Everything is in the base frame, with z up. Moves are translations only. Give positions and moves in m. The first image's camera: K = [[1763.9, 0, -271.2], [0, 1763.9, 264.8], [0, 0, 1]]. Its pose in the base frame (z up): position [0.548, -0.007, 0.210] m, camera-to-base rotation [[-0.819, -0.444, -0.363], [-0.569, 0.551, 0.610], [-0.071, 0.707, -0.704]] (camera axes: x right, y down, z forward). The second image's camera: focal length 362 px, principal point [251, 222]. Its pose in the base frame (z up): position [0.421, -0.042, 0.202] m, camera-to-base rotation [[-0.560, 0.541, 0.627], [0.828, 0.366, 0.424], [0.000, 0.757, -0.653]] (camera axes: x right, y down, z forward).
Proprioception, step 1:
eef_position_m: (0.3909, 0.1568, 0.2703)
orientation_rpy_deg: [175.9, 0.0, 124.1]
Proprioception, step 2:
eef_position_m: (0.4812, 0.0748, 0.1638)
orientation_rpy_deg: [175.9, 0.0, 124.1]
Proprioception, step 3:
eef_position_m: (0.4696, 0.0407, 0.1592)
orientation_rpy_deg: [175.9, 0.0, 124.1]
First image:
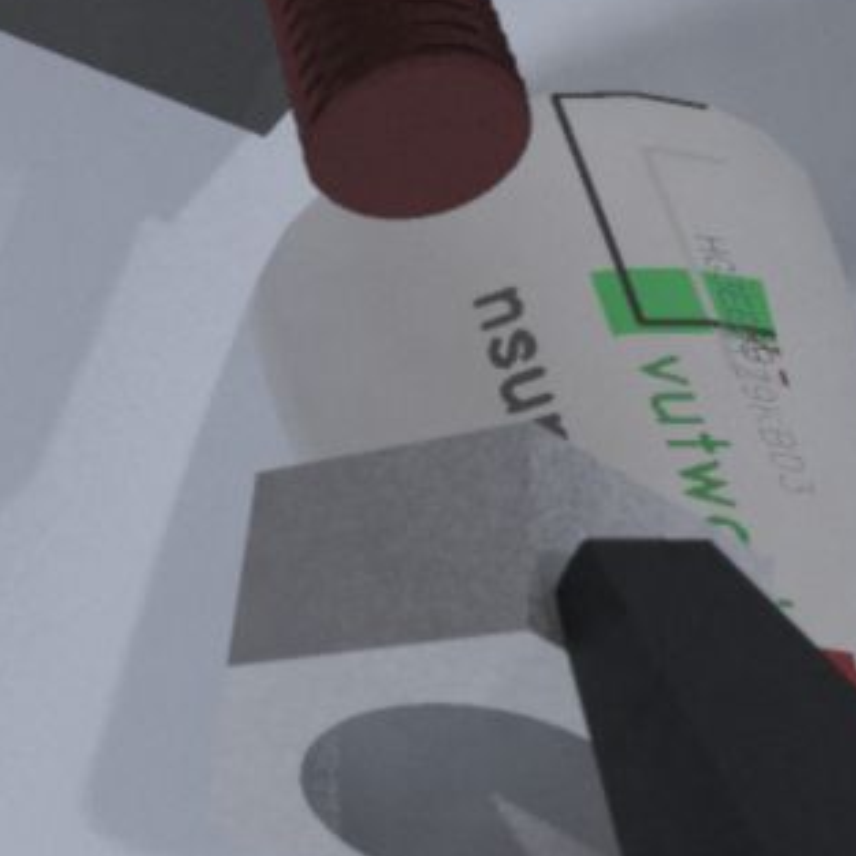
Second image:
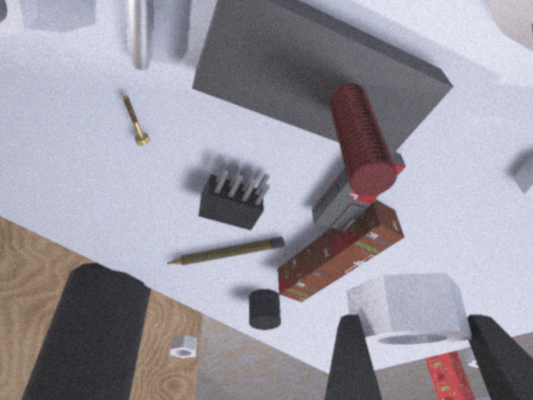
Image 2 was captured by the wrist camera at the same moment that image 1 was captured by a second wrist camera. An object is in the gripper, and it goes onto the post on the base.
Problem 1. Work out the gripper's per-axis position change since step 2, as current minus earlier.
(-0.0116, -0.0341, -0.0046)
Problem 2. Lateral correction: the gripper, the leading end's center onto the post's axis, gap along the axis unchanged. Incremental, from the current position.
(-0.0033, -0.0027, 0.0000)
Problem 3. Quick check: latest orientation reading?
[175.9, 0.0, 124.1]
